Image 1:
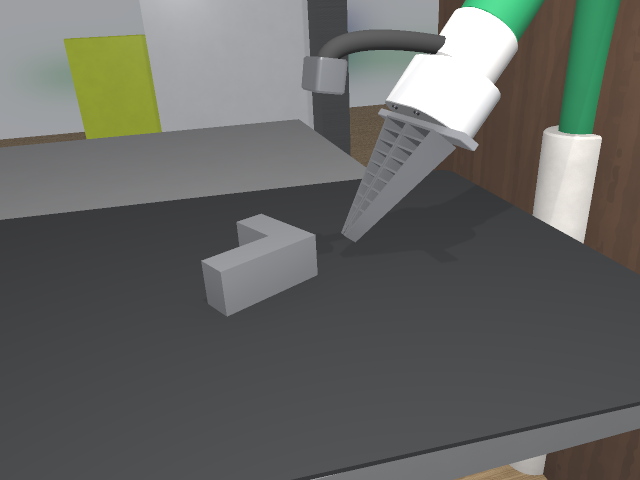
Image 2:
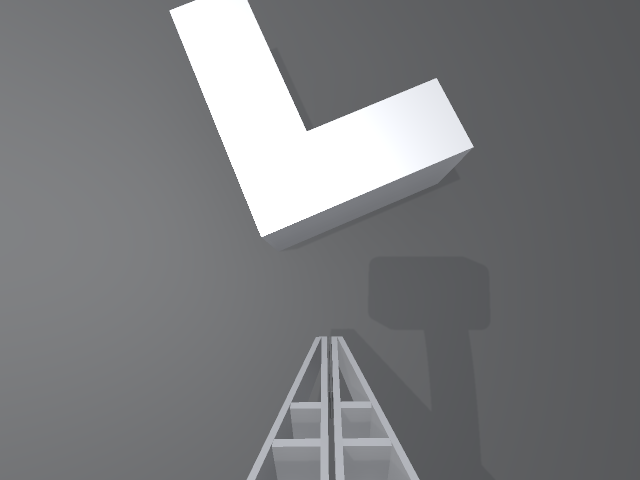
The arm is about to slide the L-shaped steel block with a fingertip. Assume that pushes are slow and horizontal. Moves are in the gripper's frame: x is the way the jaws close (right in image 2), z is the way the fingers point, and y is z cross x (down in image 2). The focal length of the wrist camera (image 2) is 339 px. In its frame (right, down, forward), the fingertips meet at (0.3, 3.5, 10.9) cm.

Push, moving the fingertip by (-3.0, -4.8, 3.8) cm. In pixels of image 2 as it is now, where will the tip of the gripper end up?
(241, 171)

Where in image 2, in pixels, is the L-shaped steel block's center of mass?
(301, 139)

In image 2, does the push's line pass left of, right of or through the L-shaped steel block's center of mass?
Left of it

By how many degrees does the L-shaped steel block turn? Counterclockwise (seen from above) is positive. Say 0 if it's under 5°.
-31
